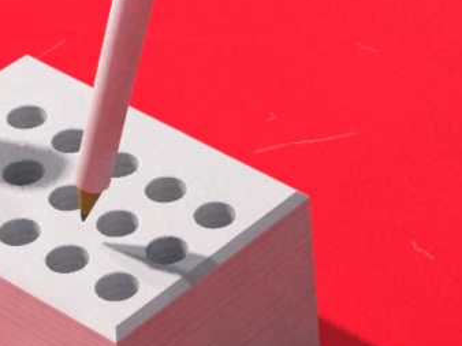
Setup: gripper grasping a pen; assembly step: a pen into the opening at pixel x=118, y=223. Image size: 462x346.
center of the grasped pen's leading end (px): (83, 220)
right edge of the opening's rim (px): (139, 219)
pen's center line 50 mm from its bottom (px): (123, 42)
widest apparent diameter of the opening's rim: 43 px
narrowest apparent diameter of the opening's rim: 26 px
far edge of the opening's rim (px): (116, 210)
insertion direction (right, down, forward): [-0.03, 0.80, 0.60]
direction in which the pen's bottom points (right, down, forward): [-0.31, 0.70, 0.65]
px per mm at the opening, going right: 5.0
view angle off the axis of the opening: 51 degrees
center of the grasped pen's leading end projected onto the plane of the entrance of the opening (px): (85, 239)

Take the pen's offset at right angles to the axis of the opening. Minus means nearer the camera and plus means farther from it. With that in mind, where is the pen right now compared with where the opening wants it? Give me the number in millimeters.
-3.6 mm

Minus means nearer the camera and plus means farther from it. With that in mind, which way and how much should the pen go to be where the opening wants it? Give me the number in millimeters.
+3.6 mm

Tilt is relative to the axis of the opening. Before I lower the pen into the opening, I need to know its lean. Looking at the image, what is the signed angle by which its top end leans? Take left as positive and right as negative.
-14°

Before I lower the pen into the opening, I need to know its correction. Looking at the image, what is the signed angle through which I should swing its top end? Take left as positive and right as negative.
14°

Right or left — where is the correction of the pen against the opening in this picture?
Right

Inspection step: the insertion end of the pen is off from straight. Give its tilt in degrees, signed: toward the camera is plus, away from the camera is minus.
-11°

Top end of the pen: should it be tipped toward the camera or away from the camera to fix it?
away
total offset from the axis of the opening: 7.7 mm
